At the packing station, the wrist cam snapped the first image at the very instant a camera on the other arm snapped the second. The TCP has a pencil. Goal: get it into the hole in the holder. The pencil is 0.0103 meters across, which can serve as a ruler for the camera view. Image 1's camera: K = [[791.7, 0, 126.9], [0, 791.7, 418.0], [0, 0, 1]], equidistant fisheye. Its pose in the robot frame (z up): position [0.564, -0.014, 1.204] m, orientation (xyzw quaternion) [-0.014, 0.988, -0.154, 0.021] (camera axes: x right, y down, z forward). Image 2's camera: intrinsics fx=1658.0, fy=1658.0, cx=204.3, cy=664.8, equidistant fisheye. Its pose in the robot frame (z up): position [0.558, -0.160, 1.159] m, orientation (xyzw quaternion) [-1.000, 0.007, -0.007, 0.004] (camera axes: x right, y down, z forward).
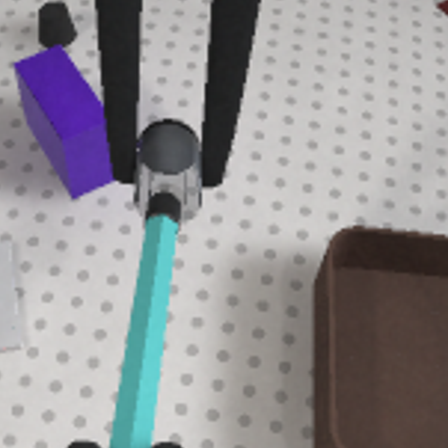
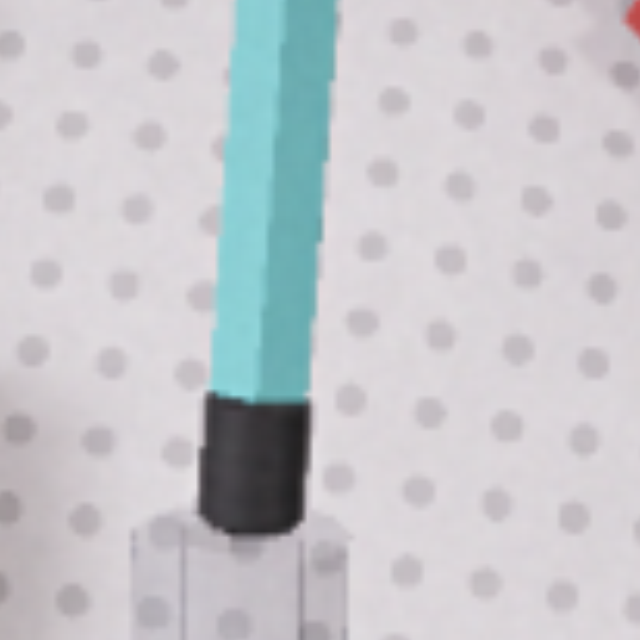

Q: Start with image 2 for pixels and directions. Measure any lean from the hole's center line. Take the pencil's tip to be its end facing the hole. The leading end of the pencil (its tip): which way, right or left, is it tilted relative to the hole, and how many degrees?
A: Left, 4°
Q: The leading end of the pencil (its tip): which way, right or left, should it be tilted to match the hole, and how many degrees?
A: Right, 4°
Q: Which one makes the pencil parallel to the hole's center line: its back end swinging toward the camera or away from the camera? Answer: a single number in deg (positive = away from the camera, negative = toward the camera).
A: 0
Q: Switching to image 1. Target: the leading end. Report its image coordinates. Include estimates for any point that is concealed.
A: [164, 203]
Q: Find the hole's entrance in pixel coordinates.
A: [167, 199]
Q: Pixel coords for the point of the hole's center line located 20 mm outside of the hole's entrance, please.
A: [167, 238]
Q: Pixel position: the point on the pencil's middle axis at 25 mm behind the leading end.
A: [157, 254]
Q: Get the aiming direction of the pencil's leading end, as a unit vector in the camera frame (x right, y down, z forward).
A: [0.11, -0.76, 0.64]
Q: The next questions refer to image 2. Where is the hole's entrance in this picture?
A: [240, 533]
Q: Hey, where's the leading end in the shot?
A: [250, 524]
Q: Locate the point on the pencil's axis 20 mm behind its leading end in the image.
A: [265, 315]
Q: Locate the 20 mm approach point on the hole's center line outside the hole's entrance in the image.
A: [240, 322]
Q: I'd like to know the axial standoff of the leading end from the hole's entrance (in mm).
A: 0.4
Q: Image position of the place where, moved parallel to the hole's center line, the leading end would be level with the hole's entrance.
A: [250, 529]
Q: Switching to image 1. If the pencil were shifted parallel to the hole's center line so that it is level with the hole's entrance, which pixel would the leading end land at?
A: [164, 203]
